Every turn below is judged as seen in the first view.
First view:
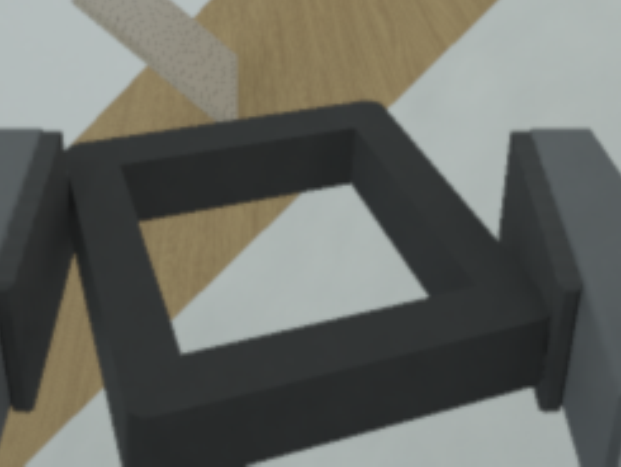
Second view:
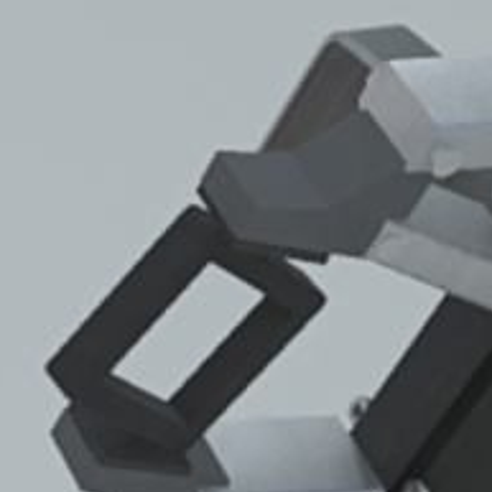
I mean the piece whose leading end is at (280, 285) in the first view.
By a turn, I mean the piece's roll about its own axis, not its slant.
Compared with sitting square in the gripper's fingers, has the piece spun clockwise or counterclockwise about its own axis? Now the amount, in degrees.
20 degrees counterclockwise

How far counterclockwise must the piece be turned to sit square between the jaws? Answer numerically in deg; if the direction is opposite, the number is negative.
-20

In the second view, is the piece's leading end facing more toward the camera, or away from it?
Toward
